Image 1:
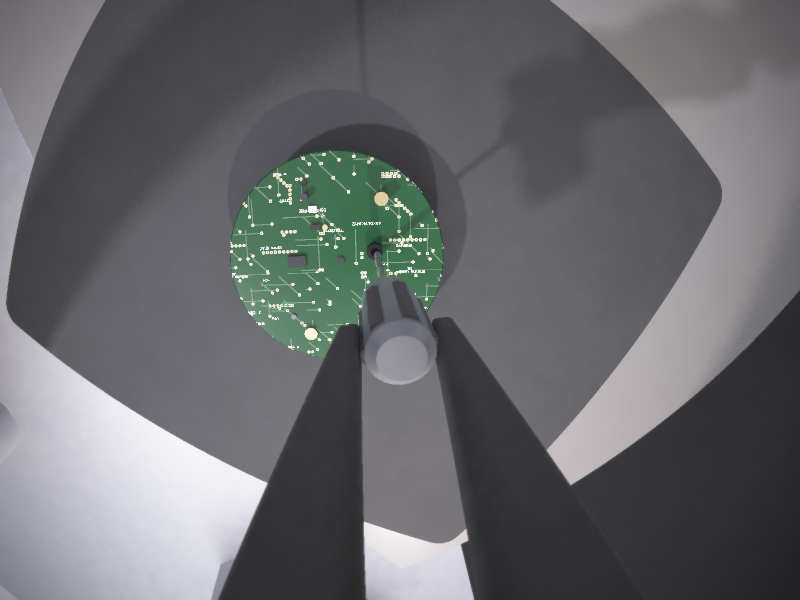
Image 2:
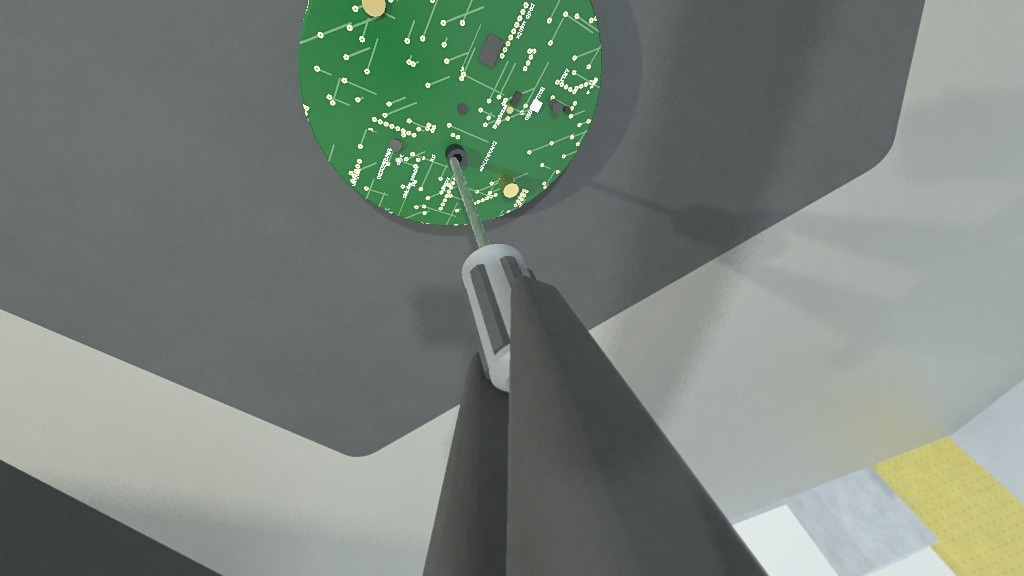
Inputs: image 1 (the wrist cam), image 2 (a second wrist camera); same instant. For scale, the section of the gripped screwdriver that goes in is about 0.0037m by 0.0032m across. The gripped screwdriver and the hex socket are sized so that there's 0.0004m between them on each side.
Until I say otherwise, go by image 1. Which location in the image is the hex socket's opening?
(374, 252)
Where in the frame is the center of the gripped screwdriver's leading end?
(377, 254)
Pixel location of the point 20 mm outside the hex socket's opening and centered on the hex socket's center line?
(375, 261)
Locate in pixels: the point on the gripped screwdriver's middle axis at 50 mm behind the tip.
(384, 283)
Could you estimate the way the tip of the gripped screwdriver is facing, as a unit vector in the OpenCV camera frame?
[-0.10, -0.34, 0.93]
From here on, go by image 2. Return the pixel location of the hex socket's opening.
(457, 158)
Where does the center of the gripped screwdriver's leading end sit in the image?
(453, 160)
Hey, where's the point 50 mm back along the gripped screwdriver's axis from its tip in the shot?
(478, 228)
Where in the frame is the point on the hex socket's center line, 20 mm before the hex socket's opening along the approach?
(467, 181)
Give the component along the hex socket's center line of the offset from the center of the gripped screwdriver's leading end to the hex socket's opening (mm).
0.2 mm
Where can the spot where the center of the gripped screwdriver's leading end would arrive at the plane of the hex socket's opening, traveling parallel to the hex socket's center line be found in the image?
(453, 160)
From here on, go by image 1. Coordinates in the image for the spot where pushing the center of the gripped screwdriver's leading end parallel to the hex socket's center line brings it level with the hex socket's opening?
(377, 254)
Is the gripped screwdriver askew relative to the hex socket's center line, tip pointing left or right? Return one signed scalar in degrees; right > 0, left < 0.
-1.7
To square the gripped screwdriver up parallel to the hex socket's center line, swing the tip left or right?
Right
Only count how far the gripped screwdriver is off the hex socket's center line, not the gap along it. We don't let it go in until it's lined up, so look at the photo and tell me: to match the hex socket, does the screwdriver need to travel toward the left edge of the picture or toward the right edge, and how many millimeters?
Toward the left edge, 1.3 mm
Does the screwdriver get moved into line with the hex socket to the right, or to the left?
left
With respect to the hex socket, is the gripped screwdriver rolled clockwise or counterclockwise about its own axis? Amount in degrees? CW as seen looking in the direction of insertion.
Unclear from this view: somewhere between 8.0 degrees clockwise and 20.0 degrees counterclockwise. I'd look again from closer, or from another side.
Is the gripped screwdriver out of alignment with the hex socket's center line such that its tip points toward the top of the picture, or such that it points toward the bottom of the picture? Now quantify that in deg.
Up, 1.0 degrees
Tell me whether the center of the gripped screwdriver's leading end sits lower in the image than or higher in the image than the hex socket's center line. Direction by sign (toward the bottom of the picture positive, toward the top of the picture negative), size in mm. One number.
1.3
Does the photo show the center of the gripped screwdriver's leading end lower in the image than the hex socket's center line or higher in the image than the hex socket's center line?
Lower
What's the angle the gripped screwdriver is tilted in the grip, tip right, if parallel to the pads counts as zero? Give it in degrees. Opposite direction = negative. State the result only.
-3.1
